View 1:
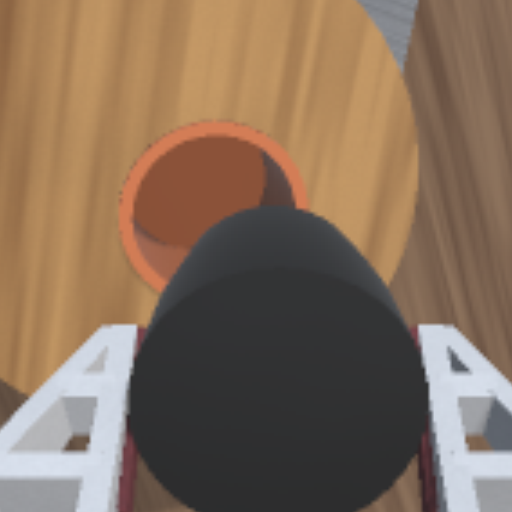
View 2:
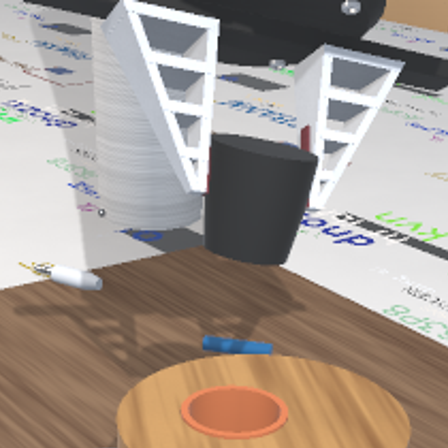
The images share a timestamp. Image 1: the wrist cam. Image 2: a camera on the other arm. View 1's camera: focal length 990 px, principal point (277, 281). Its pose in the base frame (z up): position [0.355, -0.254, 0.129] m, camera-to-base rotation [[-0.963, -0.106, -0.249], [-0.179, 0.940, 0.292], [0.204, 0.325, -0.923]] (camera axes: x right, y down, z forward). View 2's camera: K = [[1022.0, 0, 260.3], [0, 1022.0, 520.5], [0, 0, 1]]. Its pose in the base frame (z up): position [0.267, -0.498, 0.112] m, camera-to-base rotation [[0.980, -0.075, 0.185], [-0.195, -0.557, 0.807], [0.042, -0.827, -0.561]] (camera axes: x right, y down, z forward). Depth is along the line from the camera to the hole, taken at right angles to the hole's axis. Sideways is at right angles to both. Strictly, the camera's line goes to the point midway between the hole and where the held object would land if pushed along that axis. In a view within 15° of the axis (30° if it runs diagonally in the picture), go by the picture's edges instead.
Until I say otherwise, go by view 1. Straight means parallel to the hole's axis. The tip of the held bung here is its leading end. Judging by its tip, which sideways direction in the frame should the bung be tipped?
Left
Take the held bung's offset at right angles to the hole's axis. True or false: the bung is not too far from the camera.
True
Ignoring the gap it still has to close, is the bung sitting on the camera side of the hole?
Yes
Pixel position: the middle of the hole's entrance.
(215, 216)
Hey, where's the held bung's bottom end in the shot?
(273, 295)
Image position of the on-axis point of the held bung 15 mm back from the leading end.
(275, 346)
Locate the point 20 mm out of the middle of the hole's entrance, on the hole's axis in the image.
(233, 249)
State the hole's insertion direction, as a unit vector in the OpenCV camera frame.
[-0.20, -0.33, 0.92]
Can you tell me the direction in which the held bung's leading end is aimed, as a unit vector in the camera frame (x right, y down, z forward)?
[-0.02, -0.38, 0.93]
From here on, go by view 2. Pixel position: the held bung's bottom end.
(245, 252)
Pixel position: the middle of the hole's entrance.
(234, 409)
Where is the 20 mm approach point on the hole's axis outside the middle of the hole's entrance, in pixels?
(236, 352)
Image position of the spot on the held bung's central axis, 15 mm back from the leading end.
(254, 200)
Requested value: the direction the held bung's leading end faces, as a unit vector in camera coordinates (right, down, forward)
[-0.19, 0.87, 0.46]
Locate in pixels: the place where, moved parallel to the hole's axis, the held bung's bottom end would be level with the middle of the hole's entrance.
(239, 415)
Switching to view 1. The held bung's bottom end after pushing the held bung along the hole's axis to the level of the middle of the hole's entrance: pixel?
(214, 195)
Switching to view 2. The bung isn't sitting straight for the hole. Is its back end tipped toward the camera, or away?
Away
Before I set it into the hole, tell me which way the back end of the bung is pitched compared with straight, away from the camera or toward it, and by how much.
Away from the camera by 6°
